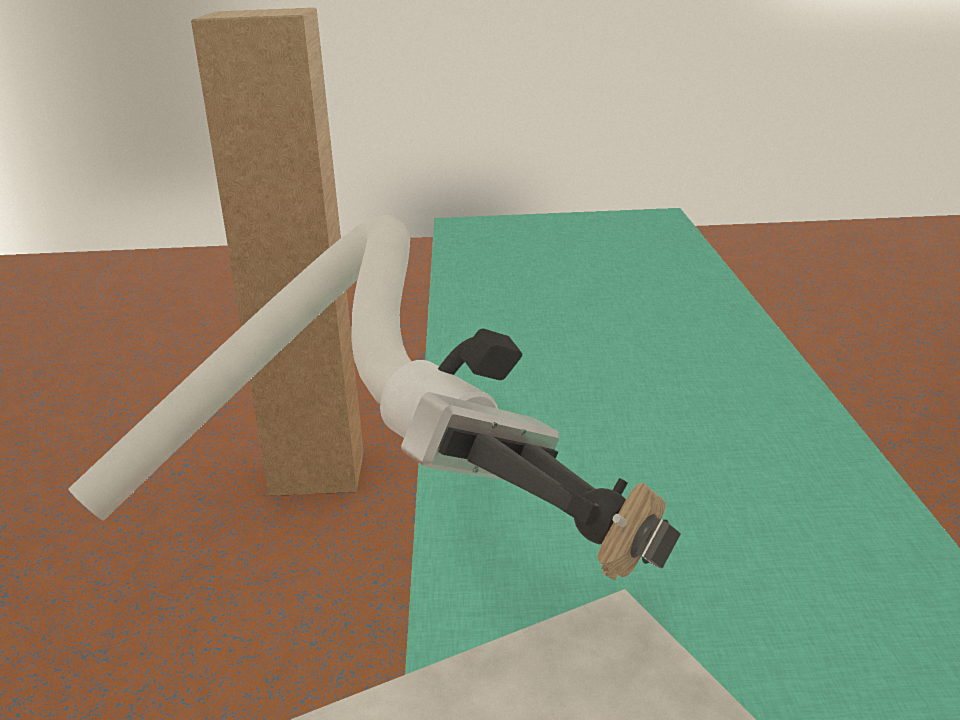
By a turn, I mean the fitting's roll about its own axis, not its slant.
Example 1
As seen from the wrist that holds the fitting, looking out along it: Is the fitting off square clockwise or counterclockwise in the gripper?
counterclockwise
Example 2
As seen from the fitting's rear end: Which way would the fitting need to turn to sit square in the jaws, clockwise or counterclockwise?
clockwise
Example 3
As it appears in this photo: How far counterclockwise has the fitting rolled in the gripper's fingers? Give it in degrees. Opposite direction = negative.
-17.2
